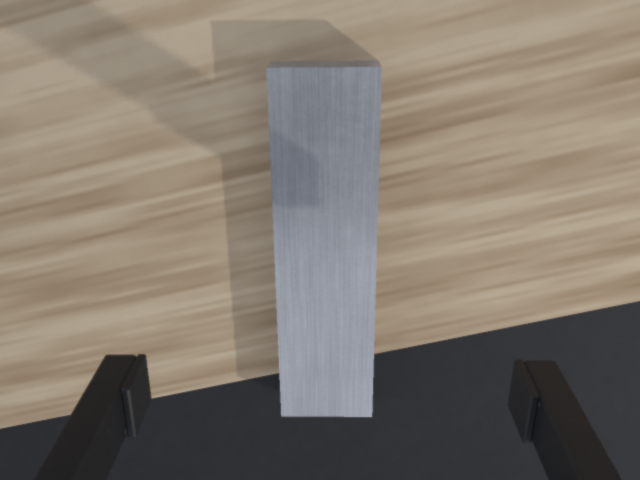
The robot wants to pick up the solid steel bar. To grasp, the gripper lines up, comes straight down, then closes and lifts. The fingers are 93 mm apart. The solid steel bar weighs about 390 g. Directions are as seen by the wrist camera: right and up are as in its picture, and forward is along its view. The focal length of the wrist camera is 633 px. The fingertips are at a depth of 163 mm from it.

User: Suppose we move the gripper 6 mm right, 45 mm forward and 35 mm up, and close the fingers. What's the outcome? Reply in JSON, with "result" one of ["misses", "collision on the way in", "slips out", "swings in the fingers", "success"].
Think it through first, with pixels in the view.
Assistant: Open fingertips: (205, 242) and (488, 245)
Their height above the table: 3 mm
Way in: clear.
The fingers overlap it by 9 mm from their tips.
Width at the pads: 32 mm
Once gripped, the pads press on it head-on.
Weight: about 390 g
Center of mass: (325, 254), 3 mm horizontally from the middle of where it's gripped
The pads can hold that.
Answer: {"result": "success"}
